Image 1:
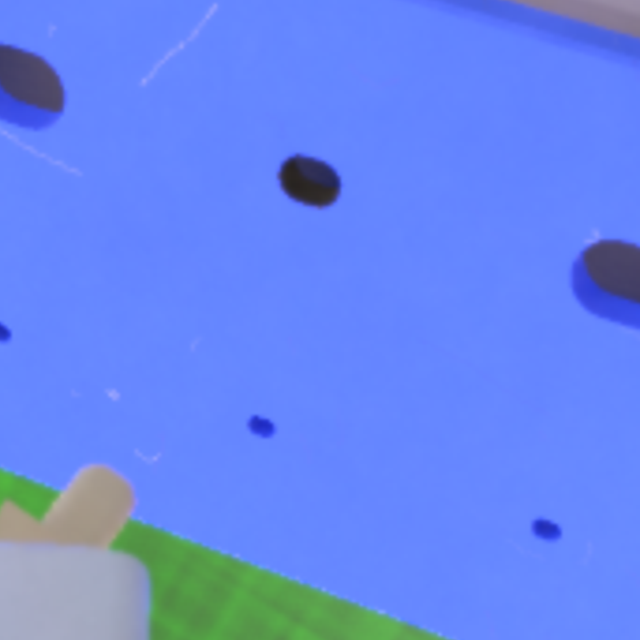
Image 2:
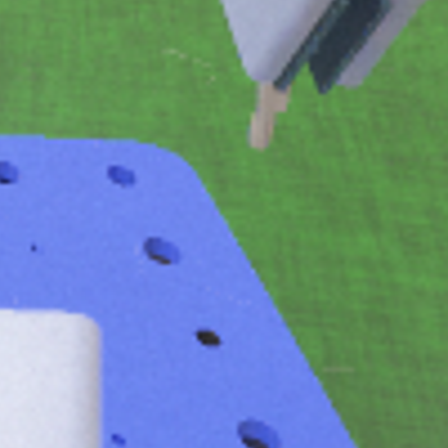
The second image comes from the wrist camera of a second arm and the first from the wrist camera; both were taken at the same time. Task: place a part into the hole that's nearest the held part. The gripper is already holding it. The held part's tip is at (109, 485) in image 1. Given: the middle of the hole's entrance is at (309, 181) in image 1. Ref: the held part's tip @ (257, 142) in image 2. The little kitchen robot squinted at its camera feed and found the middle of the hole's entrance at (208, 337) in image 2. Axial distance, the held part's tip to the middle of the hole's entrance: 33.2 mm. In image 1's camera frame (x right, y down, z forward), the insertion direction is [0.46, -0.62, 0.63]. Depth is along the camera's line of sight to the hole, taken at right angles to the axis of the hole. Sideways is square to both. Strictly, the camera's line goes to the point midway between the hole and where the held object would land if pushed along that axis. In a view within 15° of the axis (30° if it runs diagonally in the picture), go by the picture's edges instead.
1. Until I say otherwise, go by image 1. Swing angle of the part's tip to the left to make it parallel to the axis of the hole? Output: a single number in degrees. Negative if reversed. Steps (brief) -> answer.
Tip at (109, 485)
10 mm back along its center line: (33, 590)
If it were straight, that would be at (28, 586)
The difference has a component of 6.6 px to the right
At about 18.88 px/mm, that's 6.6 / 18.88 = 0.3 mm
Its back end leans asin(0.3 / 10) = 2° that way, so its tip points to the left
=> -2

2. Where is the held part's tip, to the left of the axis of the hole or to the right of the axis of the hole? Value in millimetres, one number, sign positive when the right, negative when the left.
+2.4

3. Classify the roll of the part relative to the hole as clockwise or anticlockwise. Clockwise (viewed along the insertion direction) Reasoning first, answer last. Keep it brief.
Across its tip, its midline runs from (87, 469) to (132, 501)
Matched to the hole, that would run from (84, 476) to (135, 494)
So it's rolled about 21° clockwise
=> clockwise

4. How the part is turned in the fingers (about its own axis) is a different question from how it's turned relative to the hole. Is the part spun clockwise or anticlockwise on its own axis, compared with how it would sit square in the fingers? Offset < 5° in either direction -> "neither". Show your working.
Across its tip, its midline runs from (87, 469) to (132, 501)
Square in the fingers, that would run from (84, 478) to (135, 493)
So it's rolled about 25° clockwise
=> clockwise

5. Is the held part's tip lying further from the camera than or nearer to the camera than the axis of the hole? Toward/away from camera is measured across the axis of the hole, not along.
further

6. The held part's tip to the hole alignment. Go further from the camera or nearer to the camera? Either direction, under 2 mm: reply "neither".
neither
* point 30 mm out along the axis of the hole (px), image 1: (113, 415)
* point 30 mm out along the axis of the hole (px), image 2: (262, 158)
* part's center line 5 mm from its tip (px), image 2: (267, 110)
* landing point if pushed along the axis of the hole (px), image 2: (196, 344)
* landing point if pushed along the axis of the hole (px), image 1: (325, 219)
